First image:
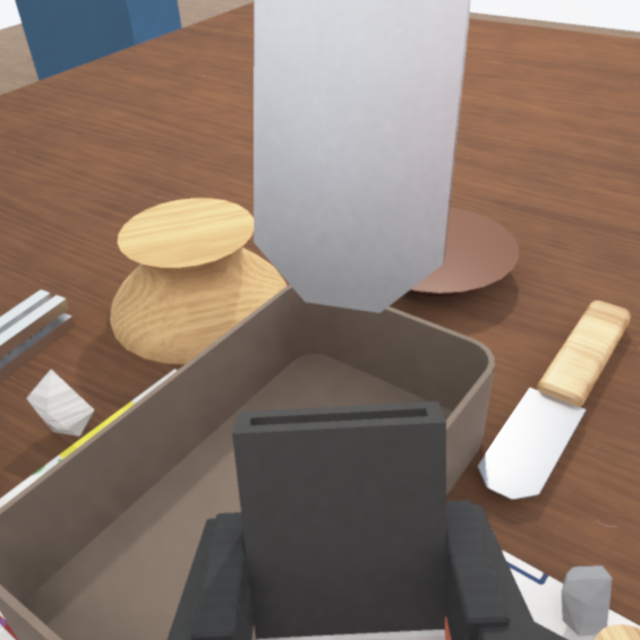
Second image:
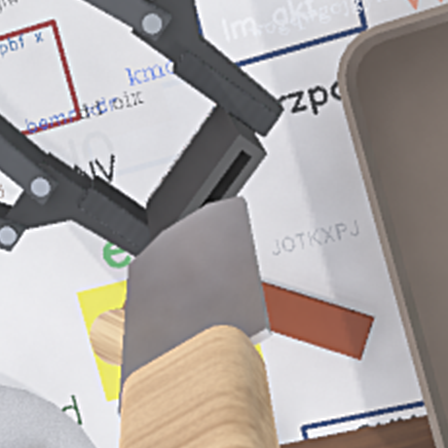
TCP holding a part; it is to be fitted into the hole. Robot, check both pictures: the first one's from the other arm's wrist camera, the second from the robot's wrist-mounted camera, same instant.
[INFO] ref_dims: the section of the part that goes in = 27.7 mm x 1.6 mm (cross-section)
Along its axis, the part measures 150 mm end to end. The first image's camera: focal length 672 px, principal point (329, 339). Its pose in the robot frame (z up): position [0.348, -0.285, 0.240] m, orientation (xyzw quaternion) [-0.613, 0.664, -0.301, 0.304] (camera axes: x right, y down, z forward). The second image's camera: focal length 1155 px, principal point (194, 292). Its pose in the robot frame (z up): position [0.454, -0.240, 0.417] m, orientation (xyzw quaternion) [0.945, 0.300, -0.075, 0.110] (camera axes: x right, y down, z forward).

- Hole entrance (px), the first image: (338, 416)
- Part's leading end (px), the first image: (342, 306)
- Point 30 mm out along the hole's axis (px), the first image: (328, 235)
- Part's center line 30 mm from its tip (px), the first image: (353, 83)
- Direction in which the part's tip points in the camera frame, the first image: [-0.04, 0.94, 0.33]
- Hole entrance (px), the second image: (209, 204)
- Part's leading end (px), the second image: (185, 219)
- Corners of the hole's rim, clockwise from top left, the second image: (241, 149), (252, 156), (177, 258), (167, 251)
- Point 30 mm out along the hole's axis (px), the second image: (222, 245)
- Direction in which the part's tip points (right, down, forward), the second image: [-0.02, -0.42, 0.91]
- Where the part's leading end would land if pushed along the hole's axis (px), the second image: (179, 192)
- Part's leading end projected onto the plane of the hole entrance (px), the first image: (349, 437)

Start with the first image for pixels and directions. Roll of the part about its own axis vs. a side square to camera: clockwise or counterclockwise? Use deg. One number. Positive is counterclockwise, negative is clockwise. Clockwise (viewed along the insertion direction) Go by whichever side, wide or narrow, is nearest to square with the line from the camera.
-18.9

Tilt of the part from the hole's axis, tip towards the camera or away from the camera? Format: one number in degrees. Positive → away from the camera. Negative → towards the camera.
-0.1

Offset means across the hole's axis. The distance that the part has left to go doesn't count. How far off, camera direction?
7 mm too close to the camera.

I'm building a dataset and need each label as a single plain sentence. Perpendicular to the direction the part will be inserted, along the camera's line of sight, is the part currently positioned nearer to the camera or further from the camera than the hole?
It is positioned nearer to the camera.

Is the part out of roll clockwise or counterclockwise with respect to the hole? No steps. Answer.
Clockwise

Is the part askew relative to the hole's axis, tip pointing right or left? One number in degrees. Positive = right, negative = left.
-5.4

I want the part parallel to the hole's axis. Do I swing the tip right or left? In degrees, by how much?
Right, 5.4 degrees
